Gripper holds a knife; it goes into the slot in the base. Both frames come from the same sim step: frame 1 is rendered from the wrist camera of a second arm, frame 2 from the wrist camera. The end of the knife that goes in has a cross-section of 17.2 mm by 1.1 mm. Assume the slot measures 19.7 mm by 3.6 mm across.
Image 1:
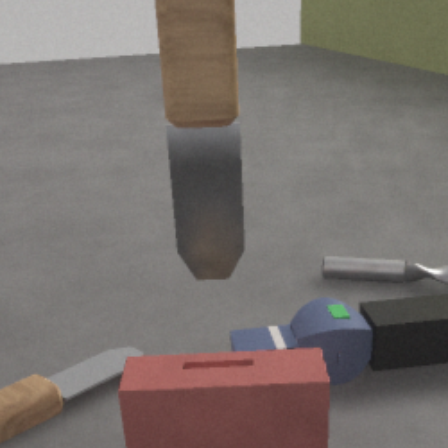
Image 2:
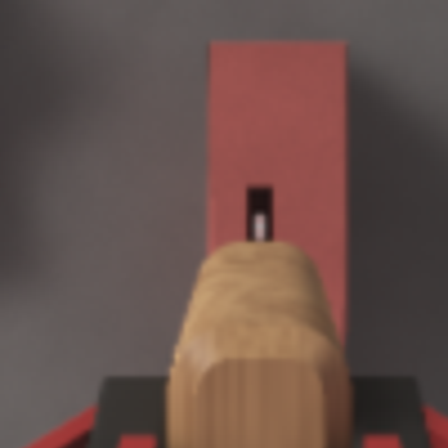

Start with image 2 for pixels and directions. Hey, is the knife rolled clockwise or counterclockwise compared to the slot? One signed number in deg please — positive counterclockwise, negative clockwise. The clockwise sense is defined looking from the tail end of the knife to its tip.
0
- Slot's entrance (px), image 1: (218, 364)
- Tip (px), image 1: (213, 279)
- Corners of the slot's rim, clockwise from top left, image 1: (183, 362), (253, 359), (253, 365), (182, 369)
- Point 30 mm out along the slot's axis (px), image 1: (212, 263)
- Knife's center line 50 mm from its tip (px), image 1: (199, 73)
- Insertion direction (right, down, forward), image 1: [0.03, 0.87, 0.50]
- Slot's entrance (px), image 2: (259, 257)
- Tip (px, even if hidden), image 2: (259, 278)
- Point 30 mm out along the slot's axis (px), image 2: (259, 282)
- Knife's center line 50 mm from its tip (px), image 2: (259, 336)
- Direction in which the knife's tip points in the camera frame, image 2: [0.00, -0.14, 0.99]
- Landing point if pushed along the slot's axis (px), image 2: (259, 257)
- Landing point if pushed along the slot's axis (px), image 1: (218, 364)
